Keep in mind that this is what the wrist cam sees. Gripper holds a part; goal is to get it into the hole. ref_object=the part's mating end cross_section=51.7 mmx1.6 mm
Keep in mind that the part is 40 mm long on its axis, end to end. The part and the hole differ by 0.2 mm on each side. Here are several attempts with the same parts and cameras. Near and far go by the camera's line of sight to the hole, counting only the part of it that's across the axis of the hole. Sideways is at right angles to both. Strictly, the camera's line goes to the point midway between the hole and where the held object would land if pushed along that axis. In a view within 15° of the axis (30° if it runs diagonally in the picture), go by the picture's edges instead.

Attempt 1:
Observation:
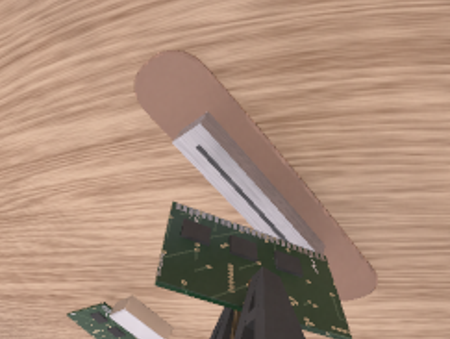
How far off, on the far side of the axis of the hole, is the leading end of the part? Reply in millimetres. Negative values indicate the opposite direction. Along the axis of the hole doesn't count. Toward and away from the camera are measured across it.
1

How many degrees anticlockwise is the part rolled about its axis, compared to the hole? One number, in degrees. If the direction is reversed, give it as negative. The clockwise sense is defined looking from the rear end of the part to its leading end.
27
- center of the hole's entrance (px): [251, 203]

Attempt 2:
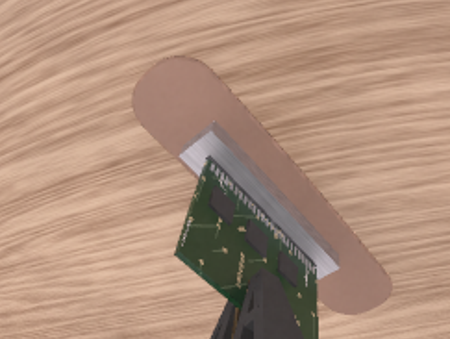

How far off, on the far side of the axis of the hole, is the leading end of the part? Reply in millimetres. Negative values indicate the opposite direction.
0

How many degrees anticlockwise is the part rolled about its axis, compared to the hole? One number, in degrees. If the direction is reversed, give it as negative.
0
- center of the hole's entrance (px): [265, 215]

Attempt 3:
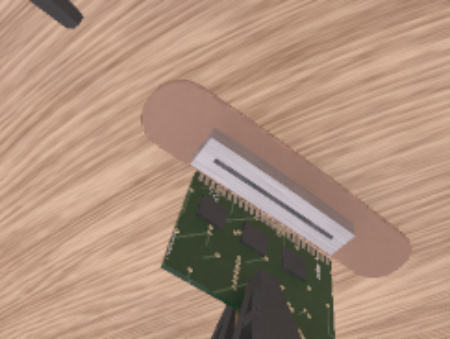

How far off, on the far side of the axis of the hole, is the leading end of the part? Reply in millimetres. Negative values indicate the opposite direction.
-7

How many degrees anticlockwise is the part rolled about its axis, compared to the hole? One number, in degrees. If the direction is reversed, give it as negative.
0
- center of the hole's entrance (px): [276, 201]
